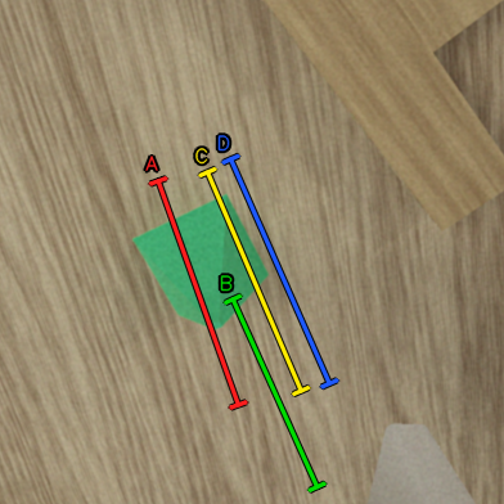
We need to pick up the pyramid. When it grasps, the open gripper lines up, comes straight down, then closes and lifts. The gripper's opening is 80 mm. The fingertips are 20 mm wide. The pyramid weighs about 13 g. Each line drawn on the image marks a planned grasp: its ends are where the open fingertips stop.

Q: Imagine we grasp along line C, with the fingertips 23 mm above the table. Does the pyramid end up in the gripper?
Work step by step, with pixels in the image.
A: Open fingertips: [207, 172] and [301, 390]
Way in: clear.
The fingers overlap it by 10 mm from their tips.
Width at the pads: 14 mm
Once gripped, the pads press on it about 20° from head-on.
Weight: about 13 g
Center of mass: [205, 273], 5 mm horizontally from the middle of where it's gripped
The pads can hold that.
Answer: Yes
